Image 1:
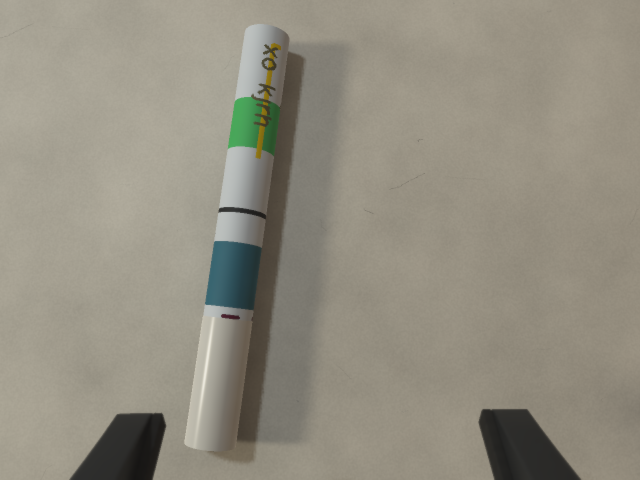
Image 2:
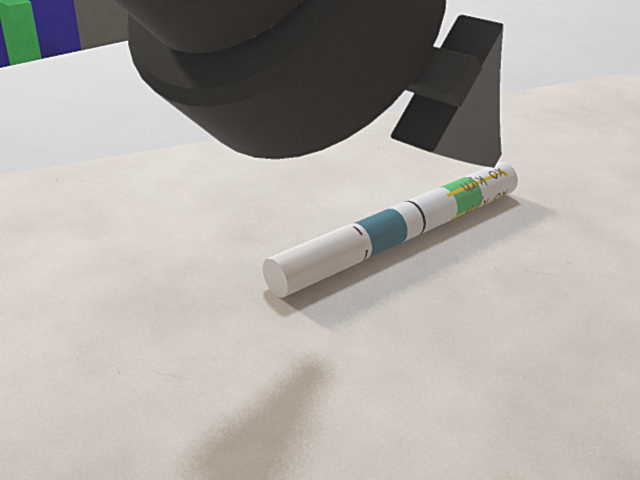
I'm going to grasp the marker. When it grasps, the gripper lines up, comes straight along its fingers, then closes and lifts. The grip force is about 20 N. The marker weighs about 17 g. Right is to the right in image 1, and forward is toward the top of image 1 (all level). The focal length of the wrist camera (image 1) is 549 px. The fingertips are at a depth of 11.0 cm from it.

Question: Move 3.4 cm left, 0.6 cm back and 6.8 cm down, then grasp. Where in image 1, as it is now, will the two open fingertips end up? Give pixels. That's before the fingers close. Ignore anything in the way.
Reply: [117, 401] and [314, 399]

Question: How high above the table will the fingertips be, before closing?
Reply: 0.9 cm

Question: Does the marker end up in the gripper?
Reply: Yes.

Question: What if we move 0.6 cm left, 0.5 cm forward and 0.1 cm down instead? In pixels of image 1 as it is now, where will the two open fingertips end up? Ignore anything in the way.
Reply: [137, 393] and [446, 390]

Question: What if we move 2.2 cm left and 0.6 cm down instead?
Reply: [70, 413] and [368, 410]
